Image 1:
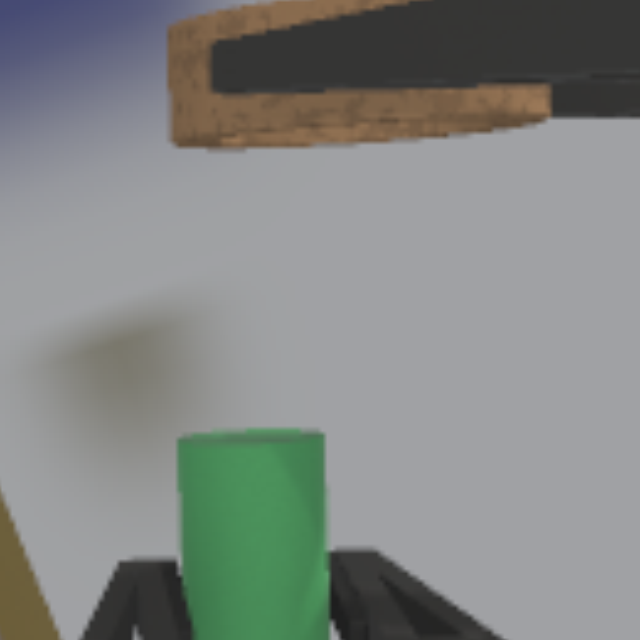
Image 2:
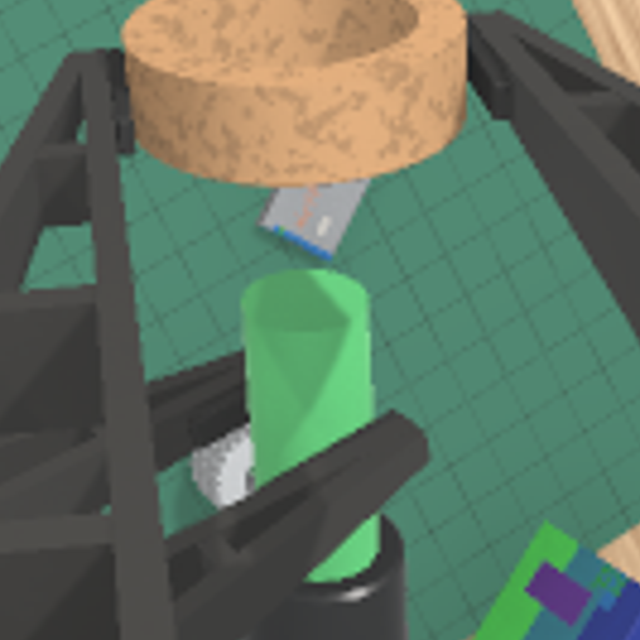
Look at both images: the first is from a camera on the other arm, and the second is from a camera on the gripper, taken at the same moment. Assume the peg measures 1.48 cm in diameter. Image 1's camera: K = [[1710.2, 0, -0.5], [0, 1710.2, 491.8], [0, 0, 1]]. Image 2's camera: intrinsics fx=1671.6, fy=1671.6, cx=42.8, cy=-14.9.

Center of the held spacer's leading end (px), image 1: (356, 133)
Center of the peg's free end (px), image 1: (249, 436)
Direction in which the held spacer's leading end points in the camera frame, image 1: [0.05, 0.99, 0.13]
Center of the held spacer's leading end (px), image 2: (296, 114)
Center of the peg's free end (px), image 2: (304, 299)
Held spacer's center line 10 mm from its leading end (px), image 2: (291, 25)
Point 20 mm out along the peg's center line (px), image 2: (295, 144)
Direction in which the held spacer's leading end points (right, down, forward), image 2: [0.10, 0.94, 0.32]
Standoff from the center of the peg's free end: 28.9 mm
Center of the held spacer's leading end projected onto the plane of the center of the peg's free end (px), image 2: (310, 353)
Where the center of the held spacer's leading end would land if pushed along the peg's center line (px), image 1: (363, 437)

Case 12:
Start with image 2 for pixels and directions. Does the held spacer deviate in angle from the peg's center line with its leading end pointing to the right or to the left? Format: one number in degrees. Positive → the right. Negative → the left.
0.0

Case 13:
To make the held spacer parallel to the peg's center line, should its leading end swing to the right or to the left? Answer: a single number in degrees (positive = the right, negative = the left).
0.0

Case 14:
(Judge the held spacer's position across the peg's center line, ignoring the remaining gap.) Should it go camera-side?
No.

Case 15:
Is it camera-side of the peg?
Yes.

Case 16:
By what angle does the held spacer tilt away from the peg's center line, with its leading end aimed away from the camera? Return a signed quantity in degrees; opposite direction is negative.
0.1

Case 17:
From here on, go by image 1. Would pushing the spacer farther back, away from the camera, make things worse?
No

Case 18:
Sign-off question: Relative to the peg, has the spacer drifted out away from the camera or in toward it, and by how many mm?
In toward the camera, 4.2 mm

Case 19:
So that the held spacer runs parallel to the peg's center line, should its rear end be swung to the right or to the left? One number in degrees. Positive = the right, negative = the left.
-0.1
